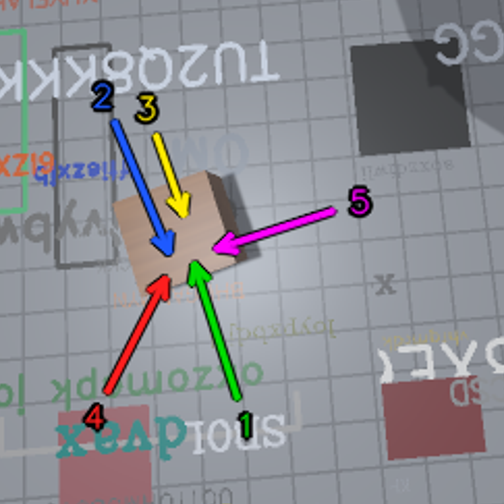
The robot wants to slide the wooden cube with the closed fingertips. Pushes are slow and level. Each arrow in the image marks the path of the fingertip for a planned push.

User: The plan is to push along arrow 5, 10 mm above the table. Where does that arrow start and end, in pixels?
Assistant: From [332, 211] to [217, 248]

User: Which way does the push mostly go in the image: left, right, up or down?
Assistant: left

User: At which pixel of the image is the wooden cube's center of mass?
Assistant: [184, 232]

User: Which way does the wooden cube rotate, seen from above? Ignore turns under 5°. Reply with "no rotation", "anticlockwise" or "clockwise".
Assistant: clockwise
